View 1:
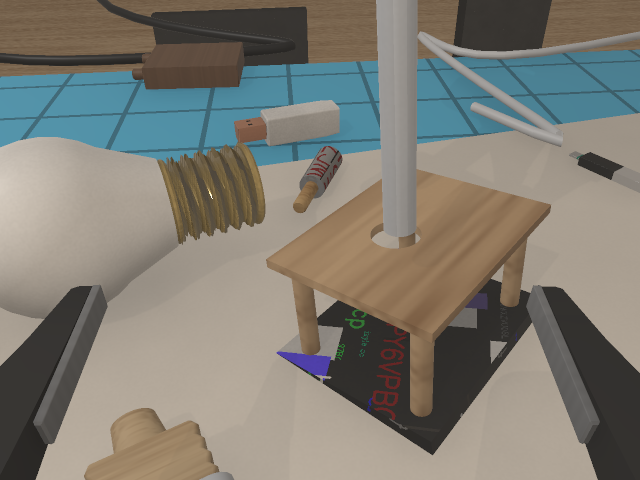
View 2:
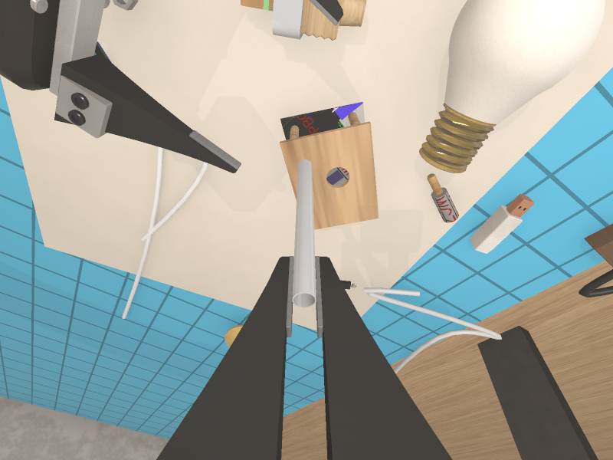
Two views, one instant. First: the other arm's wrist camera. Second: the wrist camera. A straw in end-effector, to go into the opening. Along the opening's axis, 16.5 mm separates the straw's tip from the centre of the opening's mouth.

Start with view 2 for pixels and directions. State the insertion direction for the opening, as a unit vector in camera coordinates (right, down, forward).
[0.00, -0.63, 0.77]

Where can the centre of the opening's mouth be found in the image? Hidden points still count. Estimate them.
[337, 177]

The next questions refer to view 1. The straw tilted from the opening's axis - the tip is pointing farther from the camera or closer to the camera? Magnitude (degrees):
0°

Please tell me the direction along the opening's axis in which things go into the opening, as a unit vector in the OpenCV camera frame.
[0.09, 0.83, 0.55]

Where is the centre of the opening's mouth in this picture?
[395, 234]

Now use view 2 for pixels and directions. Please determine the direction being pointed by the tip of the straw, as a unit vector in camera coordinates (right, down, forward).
[0.00, -0.63, 0.78]

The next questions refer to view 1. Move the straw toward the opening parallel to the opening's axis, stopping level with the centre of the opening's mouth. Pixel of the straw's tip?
[400, 295]

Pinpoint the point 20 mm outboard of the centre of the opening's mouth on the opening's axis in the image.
[394, 158]

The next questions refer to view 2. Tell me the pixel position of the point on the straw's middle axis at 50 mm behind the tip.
[304, 235]

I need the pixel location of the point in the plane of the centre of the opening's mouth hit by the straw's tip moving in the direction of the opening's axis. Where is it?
[305, 150]

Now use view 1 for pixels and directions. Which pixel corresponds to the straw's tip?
[399, 228]

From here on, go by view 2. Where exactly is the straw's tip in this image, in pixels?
[305, 165]

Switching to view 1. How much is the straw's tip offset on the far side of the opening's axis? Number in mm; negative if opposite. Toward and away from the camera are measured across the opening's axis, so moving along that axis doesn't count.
-23.2

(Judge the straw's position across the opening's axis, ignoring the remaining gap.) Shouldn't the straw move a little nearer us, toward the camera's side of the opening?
No

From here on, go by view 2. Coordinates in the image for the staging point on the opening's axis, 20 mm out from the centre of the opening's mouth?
[341, 198]
